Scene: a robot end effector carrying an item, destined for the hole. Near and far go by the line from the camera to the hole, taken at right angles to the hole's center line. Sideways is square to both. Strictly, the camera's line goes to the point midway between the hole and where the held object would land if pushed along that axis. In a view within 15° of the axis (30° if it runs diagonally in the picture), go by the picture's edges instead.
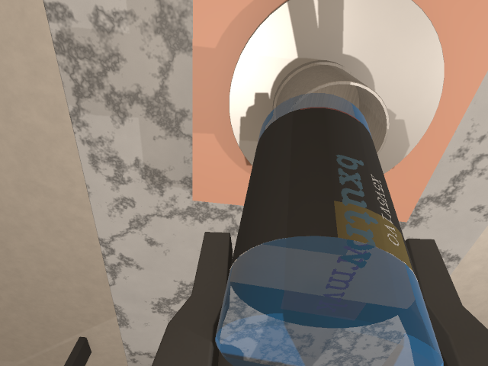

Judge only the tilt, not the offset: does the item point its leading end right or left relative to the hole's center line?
Right

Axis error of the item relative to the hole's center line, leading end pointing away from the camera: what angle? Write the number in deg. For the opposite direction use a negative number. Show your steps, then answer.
Leading end at (311, 141)
50 mm back along its center line: (313, 199)
If it were straight, that would be at (330, 185)
The difference has a component of 7.6 px farther from the camera
At about 1.73 px/mm, that's 7.6 / 1.73 = 4.4 mm
Its back end leans asin(4.4 / 50) = 5° that way, so its leading end points closer to the camera
Answer: -5

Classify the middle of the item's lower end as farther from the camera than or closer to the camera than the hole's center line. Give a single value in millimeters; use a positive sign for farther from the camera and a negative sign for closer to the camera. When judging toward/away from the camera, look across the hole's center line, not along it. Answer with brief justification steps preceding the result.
Leading end at (311, 141), hole at (334, 136)
Gap along the axis ≈ 12.8 mm
Pushed straight in, it lands at (308, 133)
Its miss has a component of 14.1 px closer to the camera
Scale that way ≈ 1.37 px/mm
Offset = 14.1 / 1.37 = 10.3 mm
Answer: -10.3

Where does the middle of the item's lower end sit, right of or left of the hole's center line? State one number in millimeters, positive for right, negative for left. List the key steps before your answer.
Leading end at (311, 141), hole at (334, 136)
Gap along the axis ≈ 12.8 mm
Pushed straight in, it lands at (308, 133)
Its miss has a component of 21.7 px left
Scale that way ≈ 1.6 px/mm
Offset = 21.7 / 1.6 = 13.6 mm
Answer: -13.6

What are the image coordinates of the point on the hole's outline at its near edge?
(312, 92)

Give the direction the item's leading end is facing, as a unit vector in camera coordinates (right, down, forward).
[0.16, -0.67, 0.73]
